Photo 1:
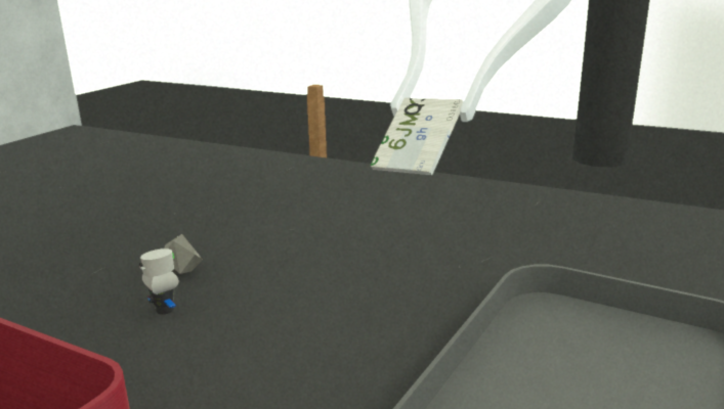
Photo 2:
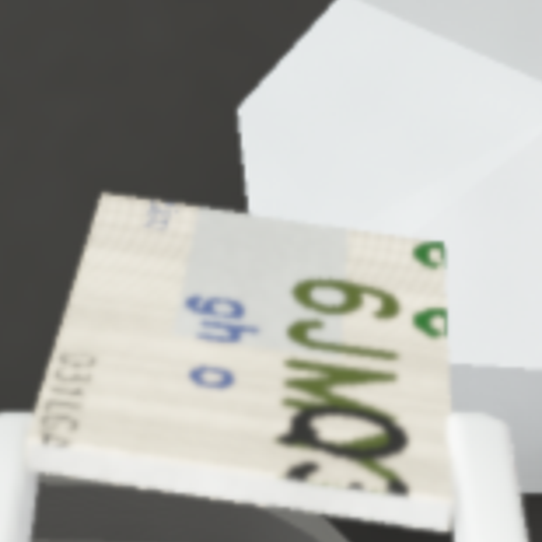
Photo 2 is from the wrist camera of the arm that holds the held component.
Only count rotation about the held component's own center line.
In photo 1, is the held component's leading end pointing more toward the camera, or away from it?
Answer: Toward
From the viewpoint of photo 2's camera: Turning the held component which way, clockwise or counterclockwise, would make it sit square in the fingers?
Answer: Counterclockwise
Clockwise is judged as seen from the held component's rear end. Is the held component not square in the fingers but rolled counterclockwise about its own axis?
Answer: No
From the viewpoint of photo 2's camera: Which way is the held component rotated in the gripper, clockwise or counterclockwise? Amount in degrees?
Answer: Clockwise, 7°
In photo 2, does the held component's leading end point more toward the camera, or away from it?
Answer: Away
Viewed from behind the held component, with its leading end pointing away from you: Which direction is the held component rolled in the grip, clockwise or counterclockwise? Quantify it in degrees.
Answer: Clockwise, 7°
